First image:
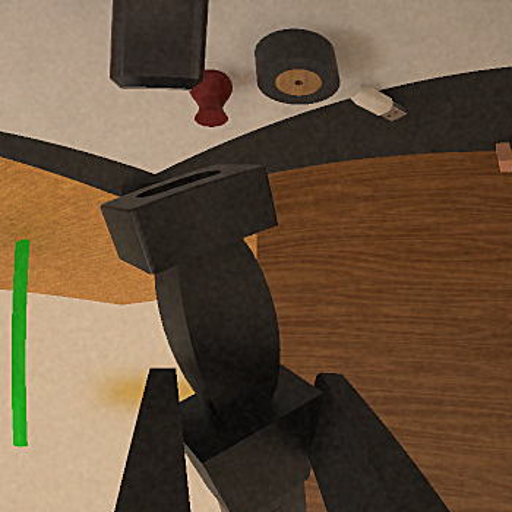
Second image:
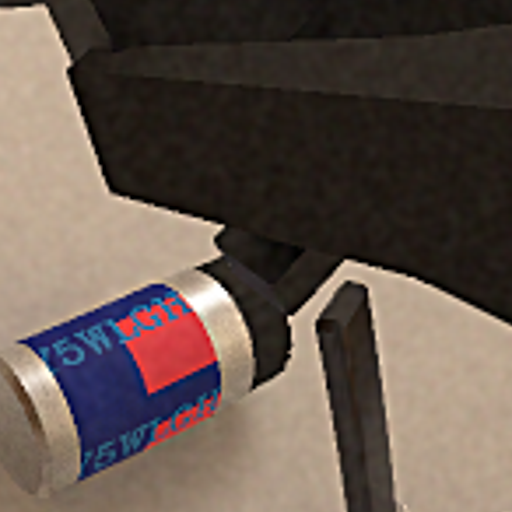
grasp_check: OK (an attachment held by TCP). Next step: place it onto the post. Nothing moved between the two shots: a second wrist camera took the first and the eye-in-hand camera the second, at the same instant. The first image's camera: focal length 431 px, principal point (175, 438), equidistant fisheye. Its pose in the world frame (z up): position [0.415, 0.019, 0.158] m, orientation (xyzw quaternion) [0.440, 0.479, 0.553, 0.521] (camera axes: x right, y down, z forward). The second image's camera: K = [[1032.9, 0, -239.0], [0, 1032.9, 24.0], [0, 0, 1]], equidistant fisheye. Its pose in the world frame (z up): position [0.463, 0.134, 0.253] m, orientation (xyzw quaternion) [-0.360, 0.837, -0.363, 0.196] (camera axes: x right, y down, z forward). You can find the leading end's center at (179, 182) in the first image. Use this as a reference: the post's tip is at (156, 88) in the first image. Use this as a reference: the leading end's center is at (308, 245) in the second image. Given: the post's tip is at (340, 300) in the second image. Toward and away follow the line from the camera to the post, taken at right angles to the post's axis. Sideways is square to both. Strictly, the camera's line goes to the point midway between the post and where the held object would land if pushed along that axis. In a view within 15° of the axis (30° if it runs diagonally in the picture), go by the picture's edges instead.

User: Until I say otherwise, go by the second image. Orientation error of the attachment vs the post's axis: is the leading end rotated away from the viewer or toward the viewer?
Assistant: away
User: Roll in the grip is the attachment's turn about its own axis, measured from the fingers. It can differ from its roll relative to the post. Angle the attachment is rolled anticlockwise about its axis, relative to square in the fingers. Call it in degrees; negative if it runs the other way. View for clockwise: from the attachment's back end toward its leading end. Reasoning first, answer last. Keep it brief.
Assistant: Across its leading end, its midline runs from (261, 296) to (353, 194)
Square in the fingers, that would run from (282, 305) to (332, 188)
So it's rolled about 23° clockwise
So: -23
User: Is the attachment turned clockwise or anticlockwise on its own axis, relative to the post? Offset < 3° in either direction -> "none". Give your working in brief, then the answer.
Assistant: Across its leading end, its midline runs from (261, 296) to (353, 194)
Matched to the post, that would run from (282, 305) to (332, 188)
So it's rolled about 23° clockwise
So: clockwise
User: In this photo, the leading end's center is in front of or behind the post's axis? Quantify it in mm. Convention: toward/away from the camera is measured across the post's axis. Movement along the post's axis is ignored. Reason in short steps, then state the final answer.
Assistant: The second image: leading end at (308, 245), post at (340, 300)
The first image: leading end at (179, 182), post at (156, 88)
Let g be the gap along the axis, d the offset away from the second image's camera, and s the offset to the right in the second image
s ≈ -3.3 mm
In the second image it looks 9.4 mm out along the axis: 0.78 g + 0.63 d + 0.01 s = 9.4
In the first image it looks 3.9 mm across the axis (right is positive): -0.83 d - 0.55 s = 3.9
Solving: g = 14.1 mm, d = -2.5 mm
So: in front, 2.5 mm
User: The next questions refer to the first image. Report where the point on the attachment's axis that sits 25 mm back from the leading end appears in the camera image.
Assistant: (219, 325)
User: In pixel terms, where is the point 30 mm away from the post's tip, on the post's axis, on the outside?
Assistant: (149, 283)
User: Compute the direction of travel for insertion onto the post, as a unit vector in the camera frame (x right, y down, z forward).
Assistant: [0.05, -0.75, -0.66]
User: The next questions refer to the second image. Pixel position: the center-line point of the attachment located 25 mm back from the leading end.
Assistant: (252, 145)
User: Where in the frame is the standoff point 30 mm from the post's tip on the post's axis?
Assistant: (307, 144)
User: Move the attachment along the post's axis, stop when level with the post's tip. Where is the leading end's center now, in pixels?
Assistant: (323, 314)
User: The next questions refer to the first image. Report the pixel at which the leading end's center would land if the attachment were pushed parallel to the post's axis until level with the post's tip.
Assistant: (184, 90)
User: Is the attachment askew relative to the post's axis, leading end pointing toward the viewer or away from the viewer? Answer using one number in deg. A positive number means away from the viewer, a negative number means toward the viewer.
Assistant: -1
